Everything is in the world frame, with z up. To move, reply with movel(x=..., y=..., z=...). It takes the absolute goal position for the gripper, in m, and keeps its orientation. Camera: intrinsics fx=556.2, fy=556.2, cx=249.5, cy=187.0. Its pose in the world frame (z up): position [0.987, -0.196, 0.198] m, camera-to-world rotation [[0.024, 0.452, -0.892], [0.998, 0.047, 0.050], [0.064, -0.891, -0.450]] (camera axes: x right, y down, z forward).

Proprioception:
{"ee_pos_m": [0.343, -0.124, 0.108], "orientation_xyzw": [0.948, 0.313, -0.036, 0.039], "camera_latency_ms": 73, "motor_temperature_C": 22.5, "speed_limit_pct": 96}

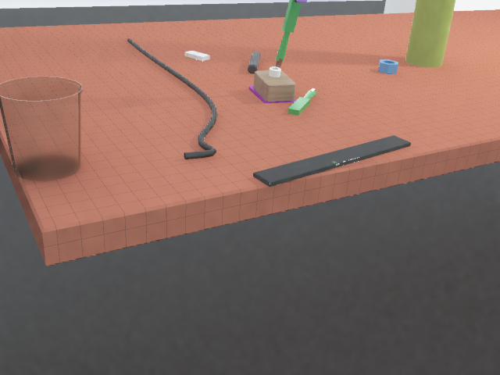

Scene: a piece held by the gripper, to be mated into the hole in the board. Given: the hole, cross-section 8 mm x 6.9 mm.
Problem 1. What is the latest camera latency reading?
73 ms
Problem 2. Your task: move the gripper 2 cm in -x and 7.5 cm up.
movel(x=0.323, y=-0.124, z=0.183)
